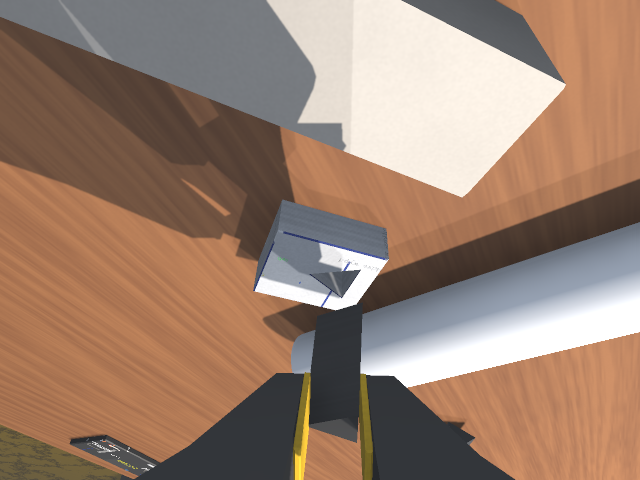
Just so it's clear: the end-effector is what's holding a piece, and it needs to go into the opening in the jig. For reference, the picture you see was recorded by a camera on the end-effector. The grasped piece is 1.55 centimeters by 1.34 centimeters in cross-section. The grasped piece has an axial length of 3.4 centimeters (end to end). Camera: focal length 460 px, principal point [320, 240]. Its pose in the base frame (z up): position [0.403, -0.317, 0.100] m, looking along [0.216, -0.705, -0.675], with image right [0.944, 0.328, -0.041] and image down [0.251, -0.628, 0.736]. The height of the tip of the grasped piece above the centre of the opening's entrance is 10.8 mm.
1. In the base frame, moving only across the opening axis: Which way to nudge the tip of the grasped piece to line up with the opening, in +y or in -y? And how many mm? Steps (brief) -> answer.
Move right ≈ -3.0 mm, along [0.93, 0.36, 0.00]
Move away from the camera ≈ -3.8 mm, along [0.36, -0.93, 0.00]
y: -3.0 × 0.36 + -3.8 × -0.93 = 2.5 mm
Final answer: +y, 2.5 mm
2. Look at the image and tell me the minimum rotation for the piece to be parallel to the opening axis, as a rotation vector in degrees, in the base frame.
[2, 4, 0]
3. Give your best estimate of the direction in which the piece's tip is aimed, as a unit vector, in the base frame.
[0.07, -0.04, -1.00]
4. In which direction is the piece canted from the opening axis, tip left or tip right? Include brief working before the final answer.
Tip at [346, 317]
30 mm back along its center line: [340, 413]
If it were straight, that would be at [346, 417]
The difference has a component of 6.1 px left
At about 3.93 px/mm, that's 6.1 / 3.93 = 1.6 mm
Its rear end leans asin(1.6 / 30) = 3° that way, so its tip points right
Final answer: right
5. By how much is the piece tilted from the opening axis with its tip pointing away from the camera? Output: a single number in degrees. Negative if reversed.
+4
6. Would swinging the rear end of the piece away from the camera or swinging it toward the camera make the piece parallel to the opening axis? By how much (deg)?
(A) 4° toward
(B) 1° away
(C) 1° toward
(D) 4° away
D
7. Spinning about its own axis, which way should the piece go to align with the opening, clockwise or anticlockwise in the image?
It should go clockwise.
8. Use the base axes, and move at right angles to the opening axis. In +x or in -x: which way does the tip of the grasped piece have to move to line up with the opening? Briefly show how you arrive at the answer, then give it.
Move right ≈ -3.0 mm, along [0.93, 0.36, 0.00]
Move away from the camera ≈ -3.8 mm, along [0.36, -0.93, 0.00]
x: -3.0 × 0.93 + -3.8 × 0.36 = -4.2 mm
Final answer: -x
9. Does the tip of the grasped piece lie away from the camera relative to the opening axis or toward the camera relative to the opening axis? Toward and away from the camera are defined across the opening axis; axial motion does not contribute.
away
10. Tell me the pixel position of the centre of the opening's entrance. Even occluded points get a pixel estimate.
[337, 281]
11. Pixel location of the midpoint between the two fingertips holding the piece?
[334, 393]
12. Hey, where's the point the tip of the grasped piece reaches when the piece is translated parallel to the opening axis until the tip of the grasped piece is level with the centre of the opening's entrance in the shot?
[346, 288]
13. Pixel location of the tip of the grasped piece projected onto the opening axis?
[336, 310]
